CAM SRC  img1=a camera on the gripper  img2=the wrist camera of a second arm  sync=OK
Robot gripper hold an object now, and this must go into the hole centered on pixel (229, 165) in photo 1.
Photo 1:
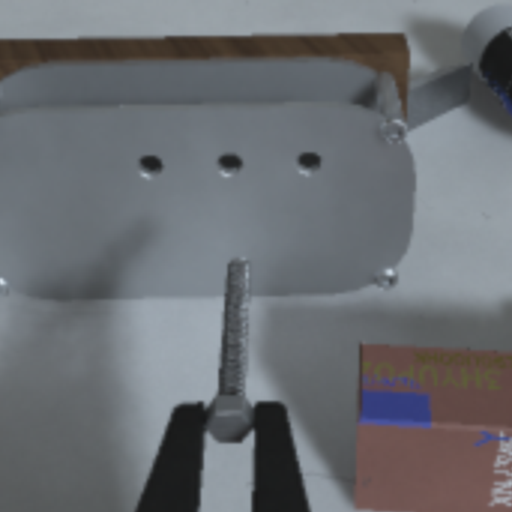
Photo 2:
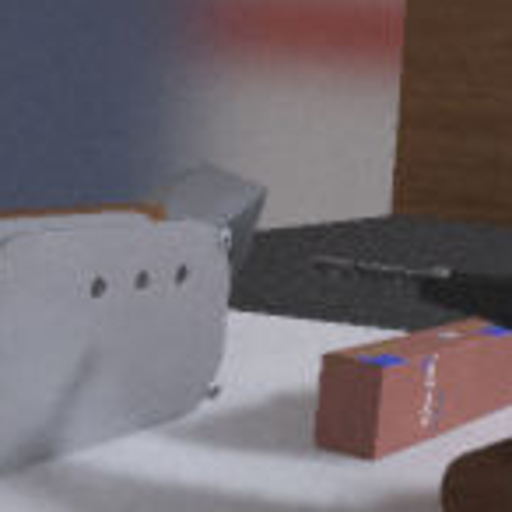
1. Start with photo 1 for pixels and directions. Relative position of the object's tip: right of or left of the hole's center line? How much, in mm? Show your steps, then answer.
Tip at (239, 266), hole at (229, 165)
Gap along the axis ≈ 43.1 mm
Pushed straight in, it lands at (247, 127)
Its miss has a component of 15.0 px right
Scale that way ≈ 4.67 px/mm
Offset = 15.0 / 4.67 = 3.2 mm
Answer: right, 3.2 mm
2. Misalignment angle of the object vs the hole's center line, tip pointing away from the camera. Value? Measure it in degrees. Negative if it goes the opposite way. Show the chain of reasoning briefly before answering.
If it were straight, the object would be seen about 42° from end-on
It's seen about 42° from end-on
Its back end leans 42 - 42 = 0°
Answer: 0
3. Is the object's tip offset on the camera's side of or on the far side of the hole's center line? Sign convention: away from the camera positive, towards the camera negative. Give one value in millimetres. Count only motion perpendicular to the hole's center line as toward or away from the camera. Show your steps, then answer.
Photo 1: tip at (239, 266), hole at (229, 165)
Photo 2: tip at (312, 264), hole at (143, 282)
Let g be the gap along the axis, d the offset away from photo 1's camera, and s the offset to the right in photo 1
s ≈ 3.2 mm
In photo 1 it looks 16.6 mm out along the axis: 0.58 g + 0.82 d - 0.01 s = 16.6
In photo 2 it looks 36.8 mm out along the axis: 0.82 g + 0.04 d + 0.57 s = 36.8
Solving: g = 43.2 mm, d = -10.2 mm
Answer: -10.2
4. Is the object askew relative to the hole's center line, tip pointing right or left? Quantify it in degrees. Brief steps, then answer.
Tip at (239, 266)
30 mm back along its center line: (230, 417)
If it were straight, that would be at (230, 417)
The difference has a component of 0.0 px left
At about 7.36 px/mm, that's 0.0 / 7.36 = 0.0 mm
Its back end leans asin(0.0 / 30) = 0° that way
Answer: 0 degrees
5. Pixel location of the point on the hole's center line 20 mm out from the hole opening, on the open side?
(224, 223)
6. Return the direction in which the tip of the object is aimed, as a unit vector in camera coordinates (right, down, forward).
[-0.02, -0.47, 0.88]
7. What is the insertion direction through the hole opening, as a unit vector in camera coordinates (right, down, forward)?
[-0.02, -0.47, 0.88]
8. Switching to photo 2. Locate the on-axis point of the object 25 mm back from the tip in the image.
(415, 279)
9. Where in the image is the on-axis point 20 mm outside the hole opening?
(212, 294)
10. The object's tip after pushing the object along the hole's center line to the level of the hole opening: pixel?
(155, 241)
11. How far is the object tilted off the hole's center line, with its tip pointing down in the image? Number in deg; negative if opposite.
0
